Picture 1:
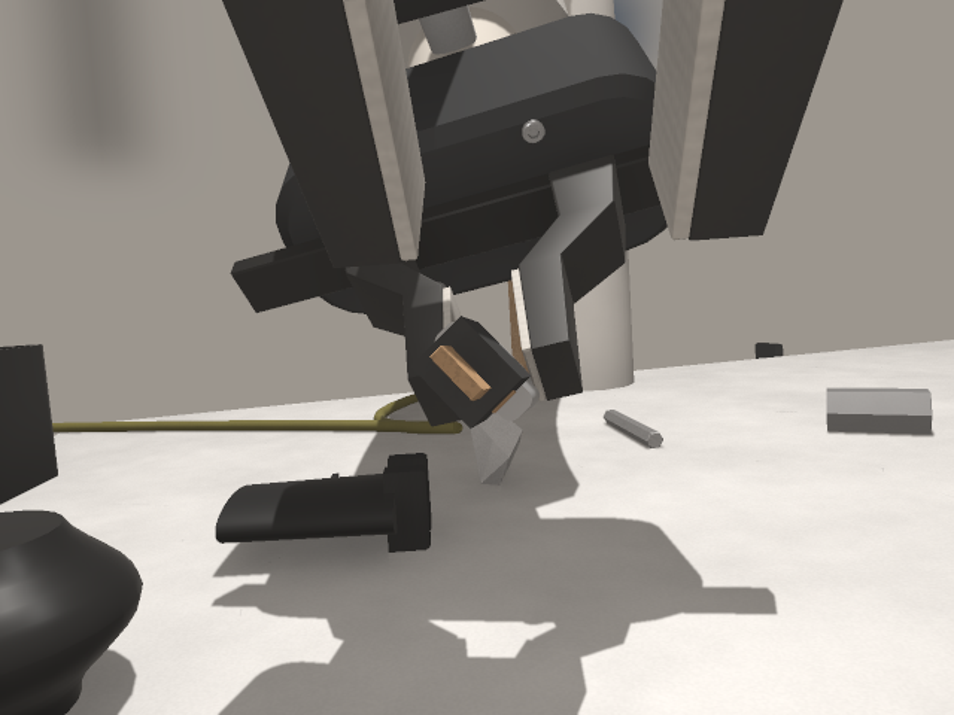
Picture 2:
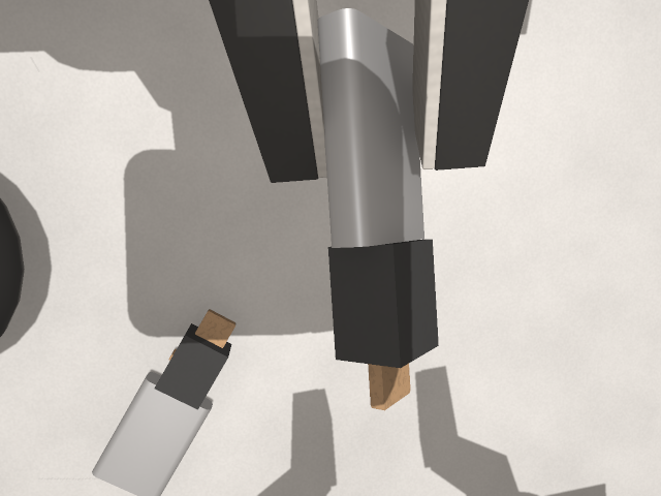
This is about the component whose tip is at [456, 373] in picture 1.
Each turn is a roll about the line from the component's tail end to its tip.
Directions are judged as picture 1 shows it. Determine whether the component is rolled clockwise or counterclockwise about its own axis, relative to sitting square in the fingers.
Counterclockwise
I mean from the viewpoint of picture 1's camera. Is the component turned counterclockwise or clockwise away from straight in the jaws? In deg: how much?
Counterclockwise, 31 deg
